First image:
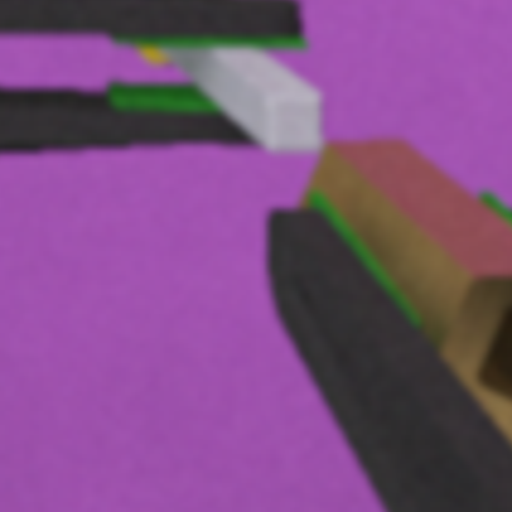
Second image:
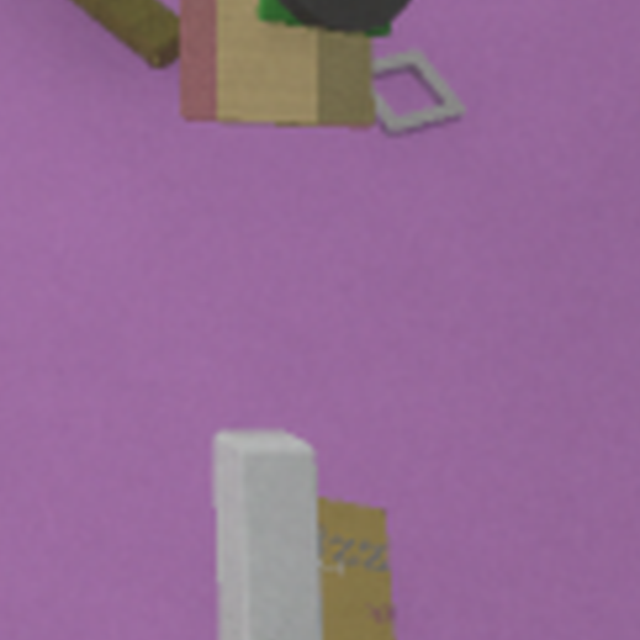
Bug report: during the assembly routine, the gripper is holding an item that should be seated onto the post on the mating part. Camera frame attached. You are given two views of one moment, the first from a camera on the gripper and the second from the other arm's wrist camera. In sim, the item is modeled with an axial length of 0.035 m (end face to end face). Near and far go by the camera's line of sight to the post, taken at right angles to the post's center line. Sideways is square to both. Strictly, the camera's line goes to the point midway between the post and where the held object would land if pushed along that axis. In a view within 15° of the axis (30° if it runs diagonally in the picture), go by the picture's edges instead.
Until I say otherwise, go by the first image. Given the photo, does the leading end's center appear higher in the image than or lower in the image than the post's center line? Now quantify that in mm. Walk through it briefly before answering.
Leading end at (368, 207), post at (297, 123)
Gap along the axis ≈ 25.8 mm
Pushed straight on, it lands at (287, 138)
Its miss has a component of 14.9 px toward the bottom of the picture
Scale that way ≈ 9.31 px/mm
Offset = 14.9 / 9.31 = 1.6 mm
Answer: 1.6 mm lower
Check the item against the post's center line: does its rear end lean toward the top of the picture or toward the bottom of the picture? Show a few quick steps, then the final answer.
Leading end at (368, 207)
30 mm back along its center line: (500, 334)
If it were straight, that would be at (499, 318)
The difference has a component of 15.2 px toward the bottom of the picture
At about 13.13 px/mm, that's 15.2 / 13.13 = 1.2 mm
Its rear end leans asin(1.2 / 30) = 2° that way, so its leading end points toward the top of the picture
Answer: Down
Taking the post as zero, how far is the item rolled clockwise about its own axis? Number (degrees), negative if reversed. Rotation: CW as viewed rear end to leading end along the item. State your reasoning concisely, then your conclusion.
Across its leading end, its midline runs from (338, 275) to (398, 140)
Matched to the post, that would run from (371, 283) to (365, 132)
So it's rolled about 27° clockwise
Answer: 27
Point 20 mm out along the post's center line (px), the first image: (359, 174)
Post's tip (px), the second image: (262, 436)
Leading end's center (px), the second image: (275, 124)
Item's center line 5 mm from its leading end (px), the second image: (275, 64)
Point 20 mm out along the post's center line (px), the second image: (253, 192)
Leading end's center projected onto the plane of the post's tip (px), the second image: (287, 438)
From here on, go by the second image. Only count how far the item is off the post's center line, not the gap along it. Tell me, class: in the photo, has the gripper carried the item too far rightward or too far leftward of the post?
It has carried it too far rightward.
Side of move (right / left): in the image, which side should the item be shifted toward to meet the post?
Left
